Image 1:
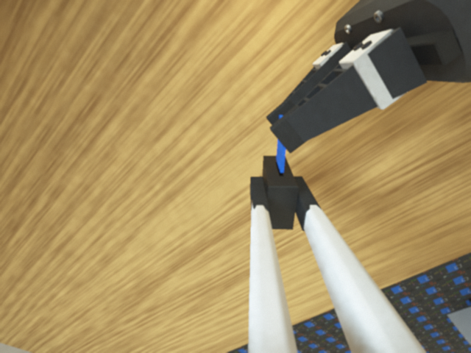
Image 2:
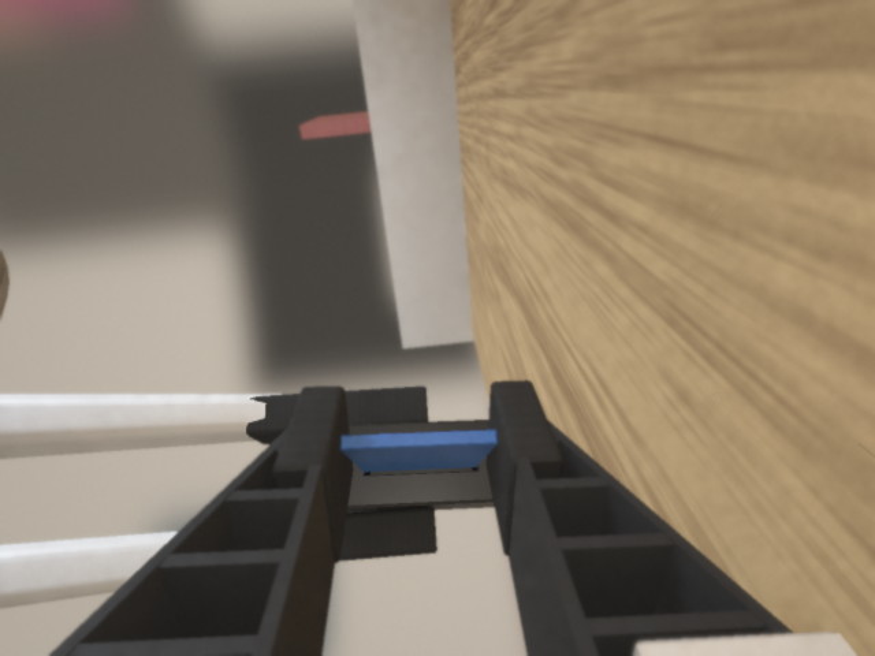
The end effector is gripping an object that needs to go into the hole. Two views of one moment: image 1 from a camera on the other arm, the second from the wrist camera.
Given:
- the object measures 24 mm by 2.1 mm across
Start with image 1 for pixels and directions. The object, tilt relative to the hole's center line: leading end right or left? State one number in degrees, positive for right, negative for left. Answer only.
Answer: 0
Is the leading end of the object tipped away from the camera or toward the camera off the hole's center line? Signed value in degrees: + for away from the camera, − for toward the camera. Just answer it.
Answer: 0
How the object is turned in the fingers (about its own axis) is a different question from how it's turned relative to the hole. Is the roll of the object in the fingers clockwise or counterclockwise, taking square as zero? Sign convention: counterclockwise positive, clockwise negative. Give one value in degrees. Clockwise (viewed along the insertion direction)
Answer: 0
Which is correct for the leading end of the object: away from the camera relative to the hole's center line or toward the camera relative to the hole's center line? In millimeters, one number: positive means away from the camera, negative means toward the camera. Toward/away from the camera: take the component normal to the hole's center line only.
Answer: -0.3
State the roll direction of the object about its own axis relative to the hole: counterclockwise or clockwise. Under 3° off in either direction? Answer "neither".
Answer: neither
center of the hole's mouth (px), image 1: (279, 168)
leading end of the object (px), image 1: (279, 165)
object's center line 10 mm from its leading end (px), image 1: (280, 151)
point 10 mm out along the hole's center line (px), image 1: (280, 154)
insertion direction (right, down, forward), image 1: [0.01, 0.89, 0.46]
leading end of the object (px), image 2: (420, 464)
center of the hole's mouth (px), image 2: (421, 466)
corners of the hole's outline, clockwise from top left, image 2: (364, 462), (477, 457), (478, 470), (364, 475)
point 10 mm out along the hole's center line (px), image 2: (421, 460)
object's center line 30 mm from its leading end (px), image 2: (419, 441)
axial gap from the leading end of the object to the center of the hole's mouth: 2.3 mm
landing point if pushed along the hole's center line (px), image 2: (420, 466)
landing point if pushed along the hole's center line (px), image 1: (279, 168)
